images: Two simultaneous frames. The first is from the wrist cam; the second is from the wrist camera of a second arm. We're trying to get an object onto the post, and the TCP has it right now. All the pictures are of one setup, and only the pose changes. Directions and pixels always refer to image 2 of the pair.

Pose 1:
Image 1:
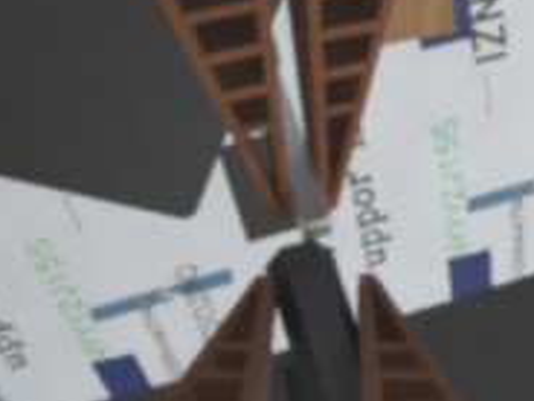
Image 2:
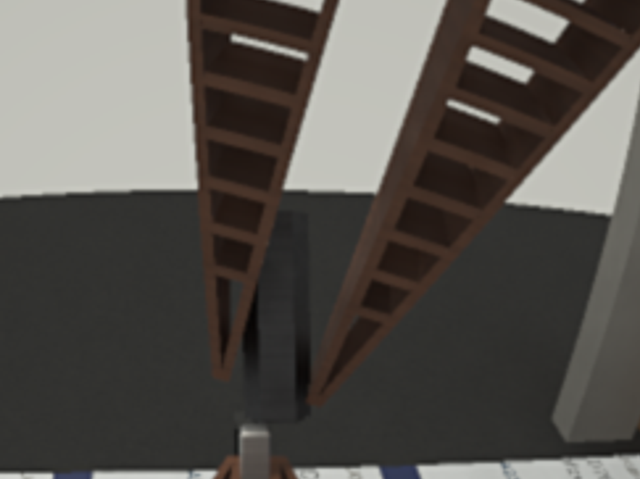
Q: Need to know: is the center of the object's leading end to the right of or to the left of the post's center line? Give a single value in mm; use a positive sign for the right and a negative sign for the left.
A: 5.0

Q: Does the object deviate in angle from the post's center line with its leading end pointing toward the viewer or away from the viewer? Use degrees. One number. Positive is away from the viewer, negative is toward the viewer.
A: -2

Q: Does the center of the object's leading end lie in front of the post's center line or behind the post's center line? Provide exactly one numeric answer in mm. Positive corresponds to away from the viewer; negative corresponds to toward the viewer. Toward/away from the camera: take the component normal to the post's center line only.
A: 7.1

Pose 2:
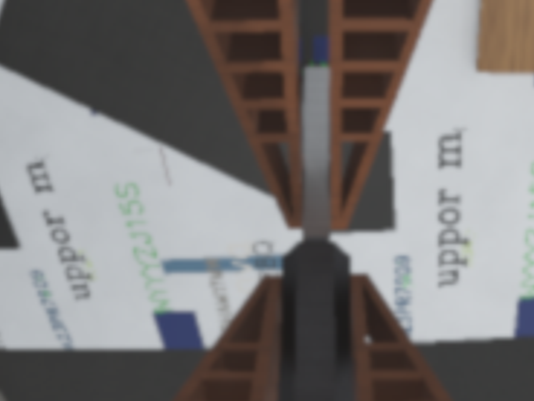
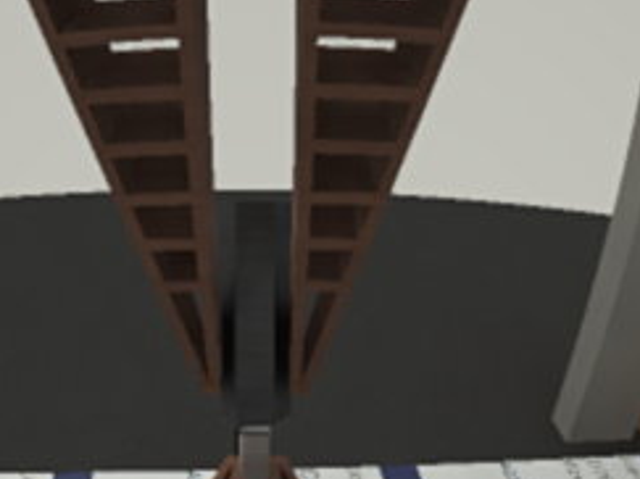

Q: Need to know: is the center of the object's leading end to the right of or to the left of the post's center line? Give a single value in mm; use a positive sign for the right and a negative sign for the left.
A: 0.0

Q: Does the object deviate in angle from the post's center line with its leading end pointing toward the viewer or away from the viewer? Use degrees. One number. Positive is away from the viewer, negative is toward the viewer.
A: 0

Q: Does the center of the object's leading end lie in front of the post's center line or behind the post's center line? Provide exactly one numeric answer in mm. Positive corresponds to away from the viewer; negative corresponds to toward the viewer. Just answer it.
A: 0.0
